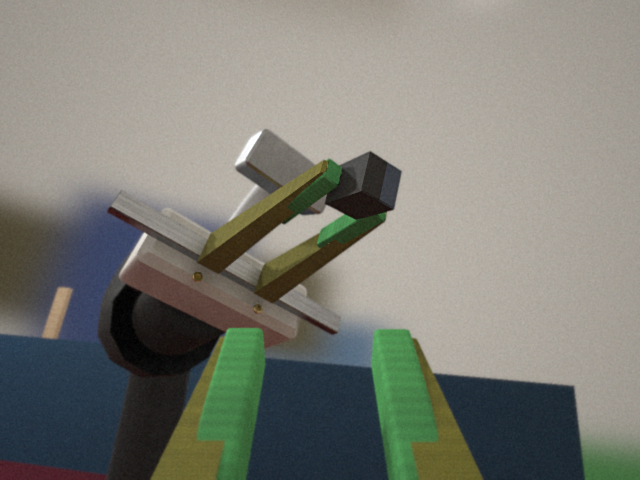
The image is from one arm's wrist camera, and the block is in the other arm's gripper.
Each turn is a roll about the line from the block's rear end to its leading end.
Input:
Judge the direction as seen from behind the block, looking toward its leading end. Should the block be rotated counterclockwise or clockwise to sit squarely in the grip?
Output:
counterclockwise

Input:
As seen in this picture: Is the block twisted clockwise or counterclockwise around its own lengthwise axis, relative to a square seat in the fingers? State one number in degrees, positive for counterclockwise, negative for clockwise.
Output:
9

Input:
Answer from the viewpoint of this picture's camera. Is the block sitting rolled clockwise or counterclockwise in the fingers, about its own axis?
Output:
counterclockwise

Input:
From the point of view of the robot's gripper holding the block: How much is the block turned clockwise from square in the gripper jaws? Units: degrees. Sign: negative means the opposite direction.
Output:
9
